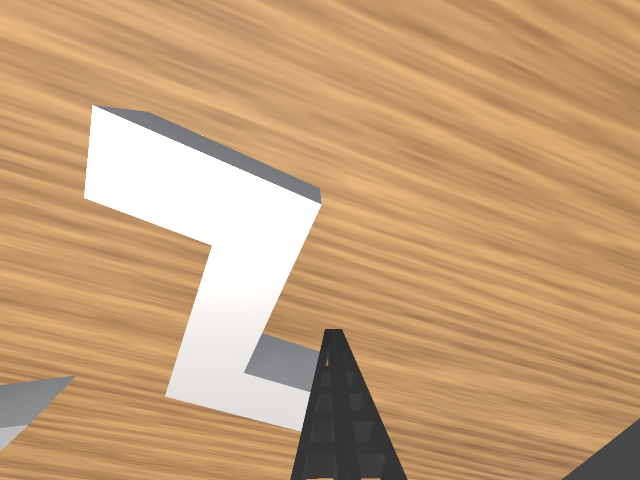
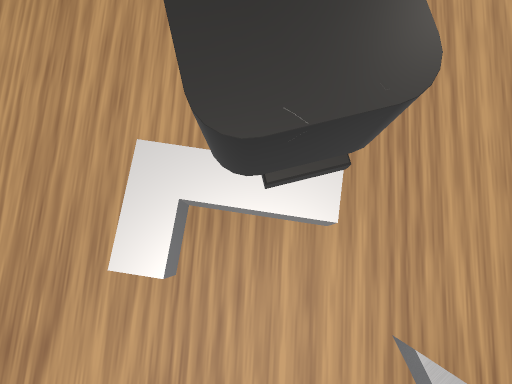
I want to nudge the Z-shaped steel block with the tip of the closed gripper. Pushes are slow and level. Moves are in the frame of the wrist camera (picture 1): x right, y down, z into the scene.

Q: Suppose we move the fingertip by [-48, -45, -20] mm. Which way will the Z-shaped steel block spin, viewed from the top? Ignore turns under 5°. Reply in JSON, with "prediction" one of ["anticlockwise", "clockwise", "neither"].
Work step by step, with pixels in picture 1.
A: The push goes from [333, 334] to [209, 236].
In picture 1, it goes mostly left.
The center of mass is at [238, 297].
The push's line passes above the center of mass.
Pushing left, above the center of mass, turns it counterclockwise.
Answer: {"prediction": "anticlockwise"}
